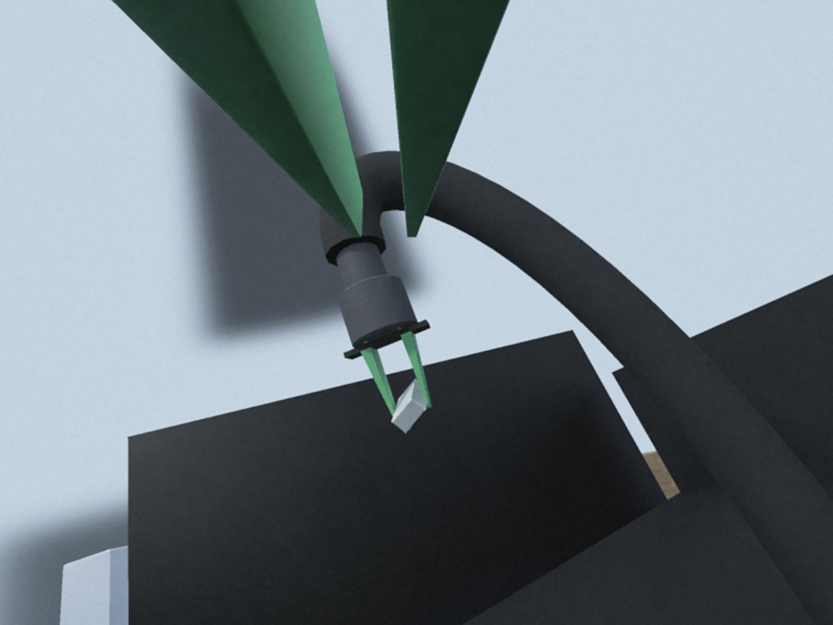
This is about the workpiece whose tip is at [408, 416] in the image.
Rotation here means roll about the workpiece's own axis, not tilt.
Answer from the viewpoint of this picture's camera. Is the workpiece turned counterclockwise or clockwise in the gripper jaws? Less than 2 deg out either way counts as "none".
counterclockwise
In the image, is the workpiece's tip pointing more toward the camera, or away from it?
toward
